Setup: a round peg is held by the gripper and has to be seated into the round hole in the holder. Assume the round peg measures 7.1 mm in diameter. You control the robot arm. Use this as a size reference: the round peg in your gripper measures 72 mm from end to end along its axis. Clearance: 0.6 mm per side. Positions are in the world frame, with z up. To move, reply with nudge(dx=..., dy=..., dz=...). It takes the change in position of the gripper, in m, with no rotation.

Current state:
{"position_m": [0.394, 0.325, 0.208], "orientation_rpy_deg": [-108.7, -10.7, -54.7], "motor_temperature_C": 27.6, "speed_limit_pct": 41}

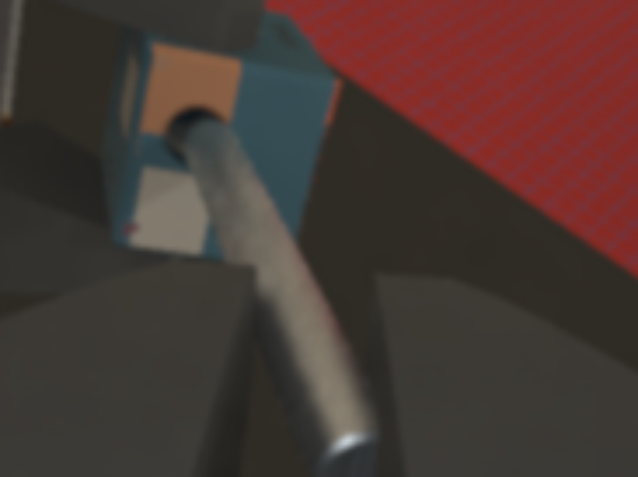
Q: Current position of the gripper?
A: [0.394, 0.325, 0.208]
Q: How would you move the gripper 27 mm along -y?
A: nudge(dx=0.000, dy=-0.027, dz=0.000)
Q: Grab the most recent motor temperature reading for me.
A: 27.6 C
